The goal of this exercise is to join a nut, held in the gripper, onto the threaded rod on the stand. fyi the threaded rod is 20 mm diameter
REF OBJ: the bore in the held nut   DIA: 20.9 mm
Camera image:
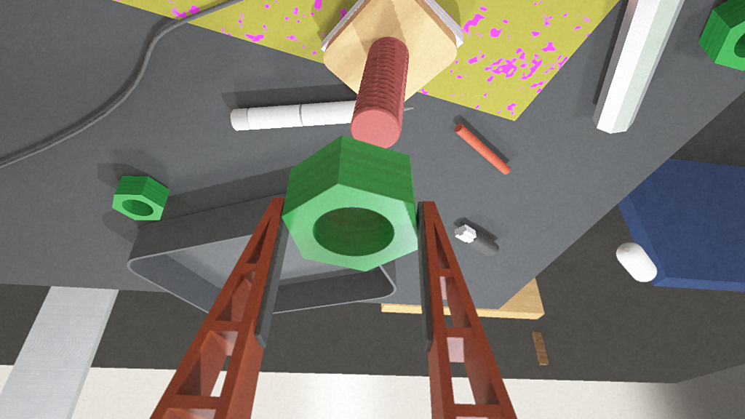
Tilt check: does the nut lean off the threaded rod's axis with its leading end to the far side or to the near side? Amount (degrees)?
1 degree to the near side
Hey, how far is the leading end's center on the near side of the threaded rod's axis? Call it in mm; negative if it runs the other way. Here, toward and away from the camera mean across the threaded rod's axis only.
13.6
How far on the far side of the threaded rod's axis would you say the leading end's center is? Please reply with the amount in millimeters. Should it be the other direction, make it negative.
-13.6
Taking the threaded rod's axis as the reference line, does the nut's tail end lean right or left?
Right
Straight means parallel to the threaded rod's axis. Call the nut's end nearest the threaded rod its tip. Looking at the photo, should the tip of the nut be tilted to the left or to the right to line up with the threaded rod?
To the right.
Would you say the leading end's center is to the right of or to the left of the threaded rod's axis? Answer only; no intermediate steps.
Left
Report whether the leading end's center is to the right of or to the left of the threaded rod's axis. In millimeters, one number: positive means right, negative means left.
-2.7
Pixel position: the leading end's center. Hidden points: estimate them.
[355, 185]
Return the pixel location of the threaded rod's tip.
[375, 130]
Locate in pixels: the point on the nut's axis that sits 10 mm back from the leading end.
[354, 212]
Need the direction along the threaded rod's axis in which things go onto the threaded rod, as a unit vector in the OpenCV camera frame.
[0.12, -0.75, 0.66]
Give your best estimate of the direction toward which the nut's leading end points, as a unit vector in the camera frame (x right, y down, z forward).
[0.01, -0.77, 0.64]
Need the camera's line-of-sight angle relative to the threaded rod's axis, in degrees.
38
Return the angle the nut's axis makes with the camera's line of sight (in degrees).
46
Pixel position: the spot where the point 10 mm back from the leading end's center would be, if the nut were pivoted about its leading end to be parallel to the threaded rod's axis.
[350, 211]
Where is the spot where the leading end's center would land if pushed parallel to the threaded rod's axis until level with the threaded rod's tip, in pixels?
[373, 98]
